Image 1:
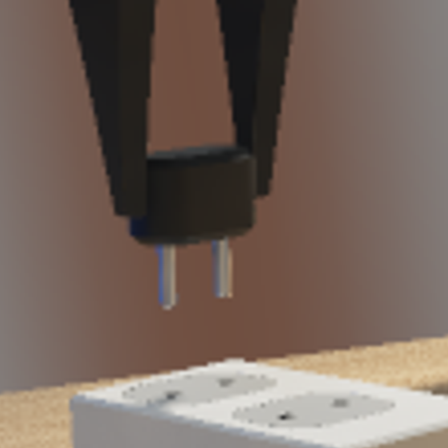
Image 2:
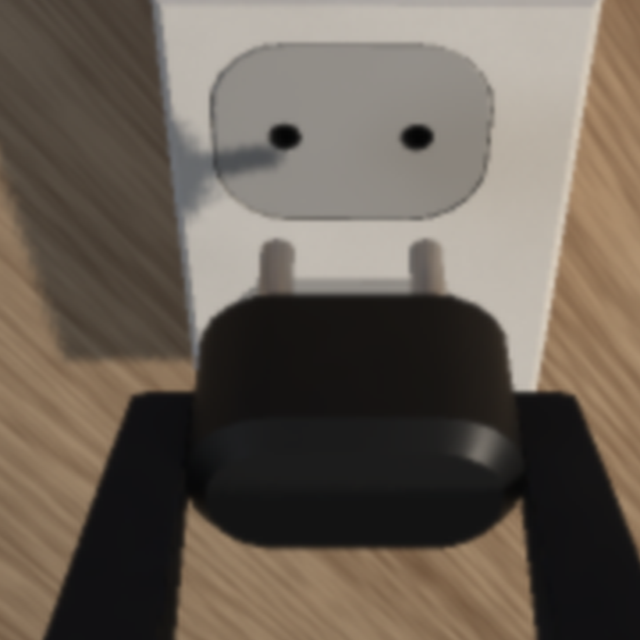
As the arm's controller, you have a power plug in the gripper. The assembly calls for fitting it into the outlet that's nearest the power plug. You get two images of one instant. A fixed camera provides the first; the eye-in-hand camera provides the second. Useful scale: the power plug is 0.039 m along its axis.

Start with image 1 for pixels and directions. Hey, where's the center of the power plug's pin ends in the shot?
(195, 300)

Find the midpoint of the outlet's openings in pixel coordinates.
(199, 388)

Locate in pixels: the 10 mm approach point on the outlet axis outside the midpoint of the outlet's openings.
(198, 351)

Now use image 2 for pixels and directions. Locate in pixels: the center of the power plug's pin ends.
(351, 248)

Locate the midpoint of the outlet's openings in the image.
(350, 137)

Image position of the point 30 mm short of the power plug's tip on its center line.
(353, 434)

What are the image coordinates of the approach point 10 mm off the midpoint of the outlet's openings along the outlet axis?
(351, 181)

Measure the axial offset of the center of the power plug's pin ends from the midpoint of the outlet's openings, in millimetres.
23.6 mm

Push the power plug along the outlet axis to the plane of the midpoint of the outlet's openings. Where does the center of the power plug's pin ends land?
(350, 136)

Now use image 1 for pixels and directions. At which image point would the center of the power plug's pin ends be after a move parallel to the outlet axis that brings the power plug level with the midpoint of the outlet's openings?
(199, 388)
